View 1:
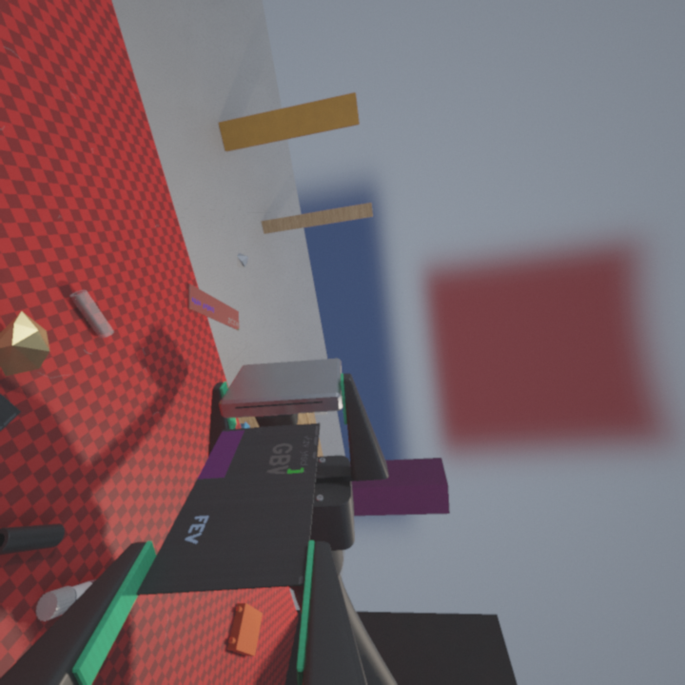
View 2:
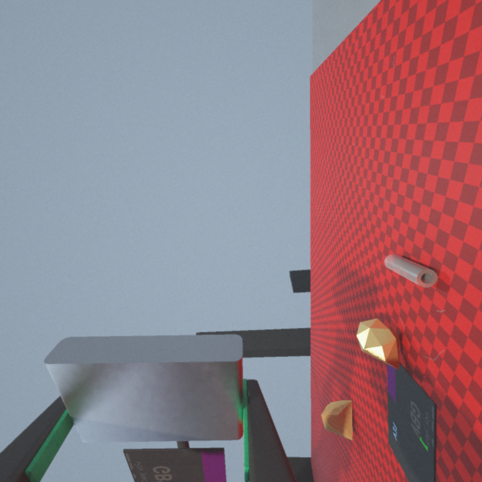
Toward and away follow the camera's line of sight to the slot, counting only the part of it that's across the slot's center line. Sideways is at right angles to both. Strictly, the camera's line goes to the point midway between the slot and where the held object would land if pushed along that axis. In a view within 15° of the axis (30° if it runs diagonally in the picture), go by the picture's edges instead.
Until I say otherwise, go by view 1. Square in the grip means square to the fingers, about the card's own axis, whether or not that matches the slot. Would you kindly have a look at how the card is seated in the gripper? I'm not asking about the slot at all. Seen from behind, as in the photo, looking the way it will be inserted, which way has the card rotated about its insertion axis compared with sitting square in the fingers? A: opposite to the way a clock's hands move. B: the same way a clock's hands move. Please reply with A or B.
A
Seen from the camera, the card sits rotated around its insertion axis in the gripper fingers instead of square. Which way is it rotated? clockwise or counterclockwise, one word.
counterclockwise
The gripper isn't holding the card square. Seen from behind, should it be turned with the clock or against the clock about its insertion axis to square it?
It should be turned with the clock.
